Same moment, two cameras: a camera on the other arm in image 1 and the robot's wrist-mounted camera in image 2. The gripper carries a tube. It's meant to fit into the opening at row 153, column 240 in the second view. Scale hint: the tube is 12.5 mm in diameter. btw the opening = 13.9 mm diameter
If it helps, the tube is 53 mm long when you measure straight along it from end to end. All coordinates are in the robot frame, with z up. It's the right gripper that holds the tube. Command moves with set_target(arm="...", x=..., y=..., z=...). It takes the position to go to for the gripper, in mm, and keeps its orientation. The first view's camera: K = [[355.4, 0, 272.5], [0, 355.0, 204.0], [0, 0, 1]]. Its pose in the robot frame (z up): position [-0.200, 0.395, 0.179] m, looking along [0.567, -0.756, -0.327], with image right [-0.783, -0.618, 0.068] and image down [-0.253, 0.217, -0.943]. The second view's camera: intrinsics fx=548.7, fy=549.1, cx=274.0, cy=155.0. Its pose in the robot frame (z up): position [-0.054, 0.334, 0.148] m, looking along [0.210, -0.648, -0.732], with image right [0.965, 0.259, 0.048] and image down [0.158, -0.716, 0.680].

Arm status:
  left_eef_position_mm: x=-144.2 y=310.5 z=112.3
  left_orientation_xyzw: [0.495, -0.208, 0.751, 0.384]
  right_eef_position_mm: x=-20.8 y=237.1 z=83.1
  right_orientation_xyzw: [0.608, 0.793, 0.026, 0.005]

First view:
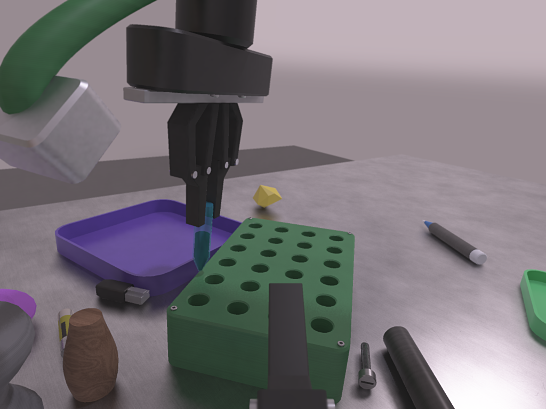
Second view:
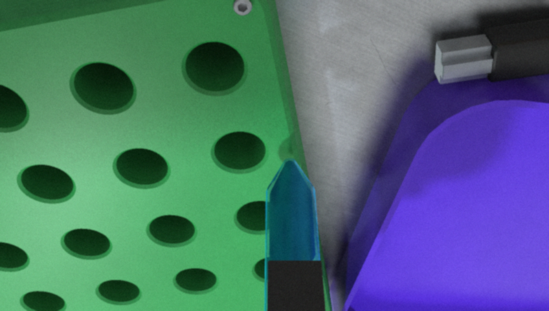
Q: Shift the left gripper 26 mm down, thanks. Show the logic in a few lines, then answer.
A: Now at x=-144.2 y=310.5 z=112.3
Move by x=0.0 y=0.0 z=-26.0
x: -144.2 + 0.0 = -144.2
y: 310.5 + 0.0 = 310.5
z: 112.3 - 26.0 = 86.3
Answer: set_target(arm="left", x=-144.2, y=310.5, z=86.3)
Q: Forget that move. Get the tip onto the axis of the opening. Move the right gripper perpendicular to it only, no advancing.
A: set_target(arm="right", x=-34.0, y=235.3, z=83.1)
